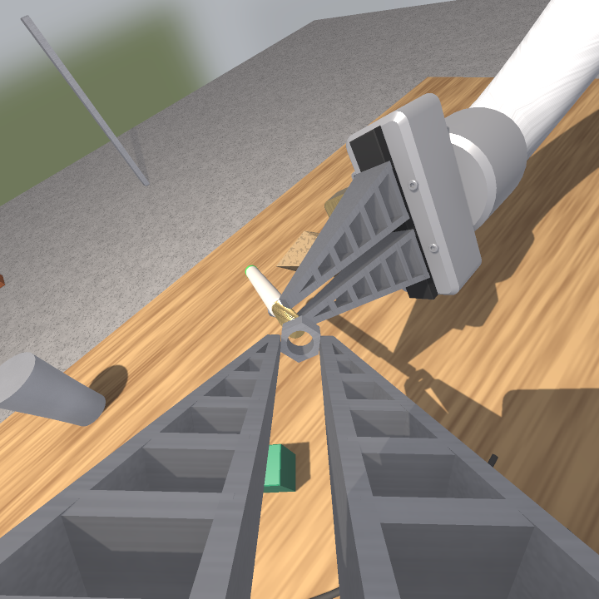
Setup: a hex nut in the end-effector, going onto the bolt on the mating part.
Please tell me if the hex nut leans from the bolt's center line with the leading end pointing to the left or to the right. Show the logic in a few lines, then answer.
Leading end at [300, 334]
10 mm back along its center line: [300, 347]
If it were straight, that would be at [309, 345]
The difference has a component of 8.8 px to the left
At about 2.99 px/mm, that's 8.8 / 2.99 = 2.9 mm
Its tail end leans asin(2.9 / 10) = 17° that way, so its leading end points to the right
Answer: Right

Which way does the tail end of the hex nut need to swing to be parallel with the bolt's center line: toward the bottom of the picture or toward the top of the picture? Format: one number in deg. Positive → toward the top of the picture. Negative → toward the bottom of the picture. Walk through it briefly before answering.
Leading end at [300, 334]
10 mm back along its center line: [300, 347]
If it were straight, that would be at [309, 345]
The difference has a component of 1.4 px toward the bottom of the picture
At about 2.86 px/mm, that's 1.4 / 2.86 = 0.5 mm
Its tail end leans asin(0.5 / 10) = 3° that way, so its leading end points toward the top of the picture
Answer: 3
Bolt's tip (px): [296, 328]
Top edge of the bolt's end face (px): [296, 319]
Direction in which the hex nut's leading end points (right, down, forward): [0.01, -0.32, 0.95]
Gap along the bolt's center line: 5.4 mm
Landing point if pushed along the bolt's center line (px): [296, 329]
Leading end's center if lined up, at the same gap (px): [300, 334]
